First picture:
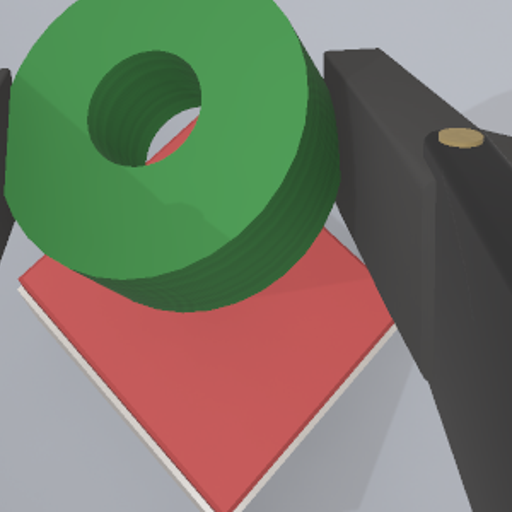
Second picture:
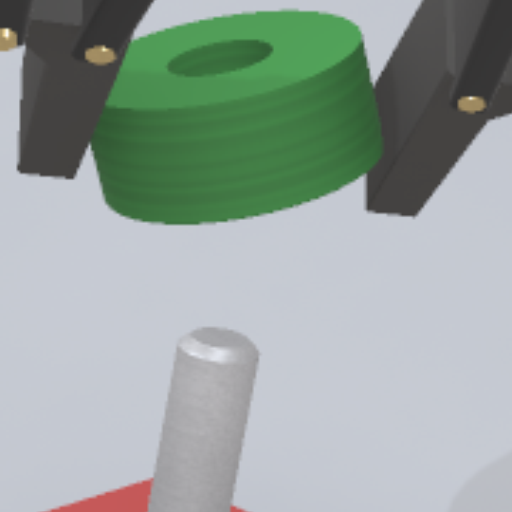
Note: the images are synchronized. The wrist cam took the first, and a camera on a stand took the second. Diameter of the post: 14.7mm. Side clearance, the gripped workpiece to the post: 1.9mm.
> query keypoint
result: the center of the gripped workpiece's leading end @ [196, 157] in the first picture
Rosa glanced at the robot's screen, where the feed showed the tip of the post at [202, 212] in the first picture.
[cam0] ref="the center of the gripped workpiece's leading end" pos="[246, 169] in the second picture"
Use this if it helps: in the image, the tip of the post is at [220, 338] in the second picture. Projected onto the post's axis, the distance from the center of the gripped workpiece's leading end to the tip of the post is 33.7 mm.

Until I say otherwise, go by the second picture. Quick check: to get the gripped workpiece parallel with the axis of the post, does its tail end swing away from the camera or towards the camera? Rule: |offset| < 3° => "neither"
Away
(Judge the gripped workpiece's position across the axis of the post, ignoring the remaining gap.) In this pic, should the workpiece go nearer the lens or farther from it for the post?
Farther
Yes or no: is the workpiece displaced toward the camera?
Yes
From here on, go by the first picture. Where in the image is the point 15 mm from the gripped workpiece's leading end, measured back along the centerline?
[161, 124]
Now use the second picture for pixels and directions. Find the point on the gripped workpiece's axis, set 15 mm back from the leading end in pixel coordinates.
[228, 92]
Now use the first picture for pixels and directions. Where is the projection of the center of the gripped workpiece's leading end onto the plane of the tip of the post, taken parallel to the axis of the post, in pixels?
[196, 222]
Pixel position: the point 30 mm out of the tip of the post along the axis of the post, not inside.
[203, 154]
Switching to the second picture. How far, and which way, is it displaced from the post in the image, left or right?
1 mm left
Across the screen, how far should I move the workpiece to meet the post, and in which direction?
1 mm to the right
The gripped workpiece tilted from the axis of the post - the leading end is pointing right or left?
Right
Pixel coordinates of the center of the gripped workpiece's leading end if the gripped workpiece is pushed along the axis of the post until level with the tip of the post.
[214, 341]
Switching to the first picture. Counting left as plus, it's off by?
1 mm
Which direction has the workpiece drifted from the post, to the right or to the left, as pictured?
It has drifted to the left.
